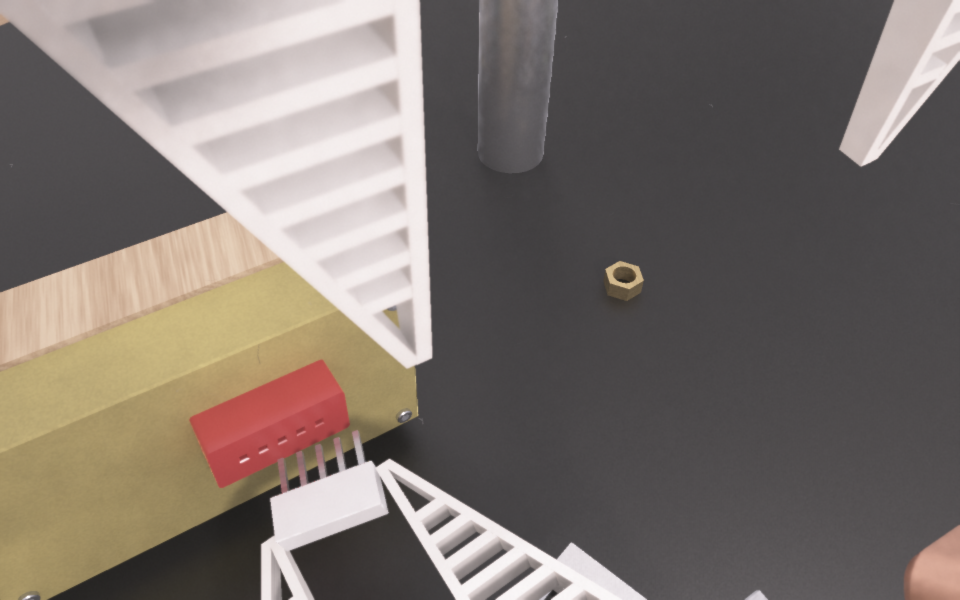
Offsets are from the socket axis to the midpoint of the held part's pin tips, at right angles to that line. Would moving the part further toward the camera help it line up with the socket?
Yes
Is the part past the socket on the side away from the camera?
Yes
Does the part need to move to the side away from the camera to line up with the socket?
No
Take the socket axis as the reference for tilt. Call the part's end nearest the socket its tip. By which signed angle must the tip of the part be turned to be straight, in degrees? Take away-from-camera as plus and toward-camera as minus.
-3°
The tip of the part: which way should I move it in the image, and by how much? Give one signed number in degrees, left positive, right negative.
16°
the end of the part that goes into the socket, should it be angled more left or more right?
left
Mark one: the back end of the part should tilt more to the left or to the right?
right
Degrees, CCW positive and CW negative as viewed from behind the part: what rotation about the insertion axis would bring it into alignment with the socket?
-14°
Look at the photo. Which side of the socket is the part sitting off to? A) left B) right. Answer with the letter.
B
